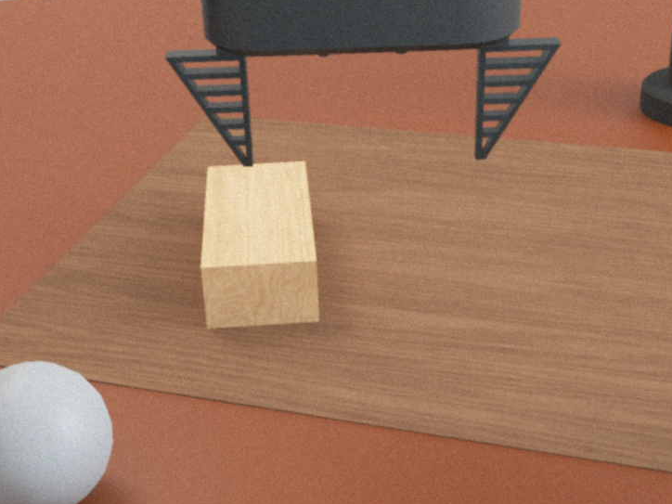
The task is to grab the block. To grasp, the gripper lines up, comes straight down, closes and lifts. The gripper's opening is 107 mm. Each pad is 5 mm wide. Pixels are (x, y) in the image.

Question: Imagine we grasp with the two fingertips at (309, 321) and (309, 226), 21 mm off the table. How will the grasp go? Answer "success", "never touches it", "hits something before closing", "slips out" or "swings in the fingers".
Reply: hits something before closing
